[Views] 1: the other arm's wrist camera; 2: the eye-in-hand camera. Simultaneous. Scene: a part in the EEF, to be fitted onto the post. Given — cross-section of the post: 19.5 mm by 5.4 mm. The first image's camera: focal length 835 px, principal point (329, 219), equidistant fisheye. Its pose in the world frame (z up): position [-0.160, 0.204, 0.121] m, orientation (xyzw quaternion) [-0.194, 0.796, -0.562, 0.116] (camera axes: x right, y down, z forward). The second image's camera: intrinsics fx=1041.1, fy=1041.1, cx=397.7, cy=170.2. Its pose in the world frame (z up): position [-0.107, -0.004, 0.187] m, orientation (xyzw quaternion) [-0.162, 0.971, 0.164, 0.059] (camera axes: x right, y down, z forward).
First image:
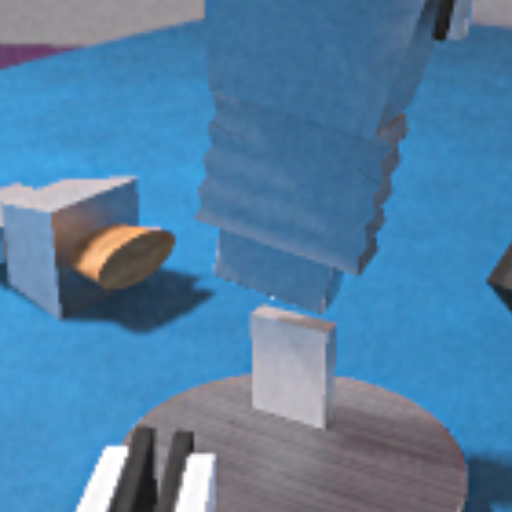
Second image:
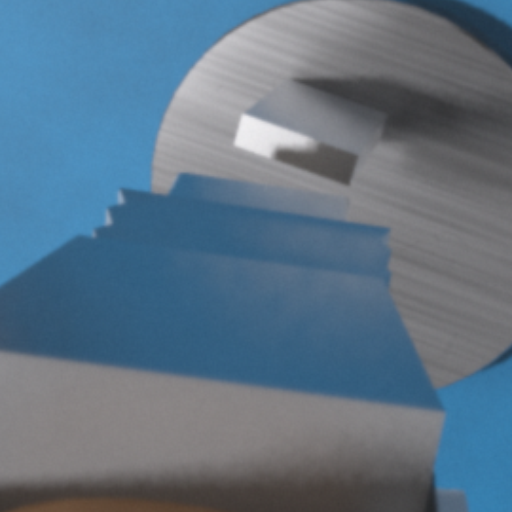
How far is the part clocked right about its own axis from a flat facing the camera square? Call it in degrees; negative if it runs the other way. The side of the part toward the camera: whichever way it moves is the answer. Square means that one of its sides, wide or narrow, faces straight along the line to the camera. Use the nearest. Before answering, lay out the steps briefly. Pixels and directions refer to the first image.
Across its leading end, its midline runs from (223, 265) to (331, 304)
Square to the camera, that would run from (218, 272) to (334, 296)
So it's rolled about 17° left
Answer: -17
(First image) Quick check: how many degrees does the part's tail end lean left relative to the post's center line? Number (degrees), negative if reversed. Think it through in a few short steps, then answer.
Leading end at (276, 284)
50 mm back along its center line: (322, 61)
If it were straight, that would be at (279, 52)
The difference has a component of 42.6 px right
At about 5.13 px/mm, that's 42.6 / 5.13 = 8.3 mm
Its tail end leans asin(8.3 / 50) = 10° that way, so its leading end points left
Answer: -10
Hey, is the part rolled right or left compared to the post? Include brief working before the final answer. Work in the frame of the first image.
Across its leading end, its midline runs from (223, 265) to (331, 304)
Matched to the post, that would run from (226, 262) to (328, 307)
So it's rolled about 8° right
Answer: Right
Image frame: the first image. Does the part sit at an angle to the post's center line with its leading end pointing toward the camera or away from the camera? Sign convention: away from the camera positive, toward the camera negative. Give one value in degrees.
5
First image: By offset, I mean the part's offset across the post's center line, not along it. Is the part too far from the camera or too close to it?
Too close to the camera, by 6.8 mm.
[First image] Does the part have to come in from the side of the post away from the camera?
No
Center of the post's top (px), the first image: (293, 318)
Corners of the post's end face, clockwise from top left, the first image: (251, 313), (263, 304), (337, 323), (326, 333)
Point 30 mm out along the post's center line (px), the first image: (296, 194)
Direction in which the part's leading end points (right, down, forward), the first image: [-0.20, 0.89, 0.41]
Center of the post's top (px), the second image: (296, 150)
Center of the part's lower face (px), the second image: (260, 219)
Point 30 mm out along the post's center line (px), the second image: (236, 215)
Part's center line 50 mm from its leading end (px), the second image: (207, 411)
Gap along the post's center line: 11.7 mm
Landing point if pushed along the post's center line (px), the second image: (281, 194)
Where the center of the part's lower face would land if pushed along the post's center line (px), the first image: (275, 332)
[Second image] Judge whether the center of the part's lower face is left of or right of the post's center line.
Left
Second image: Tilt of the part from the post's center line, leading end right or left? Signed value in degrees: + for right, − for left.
-10
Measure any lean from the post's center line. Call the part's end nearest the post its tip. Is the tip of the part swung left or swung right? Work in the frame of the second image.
It's swung left.
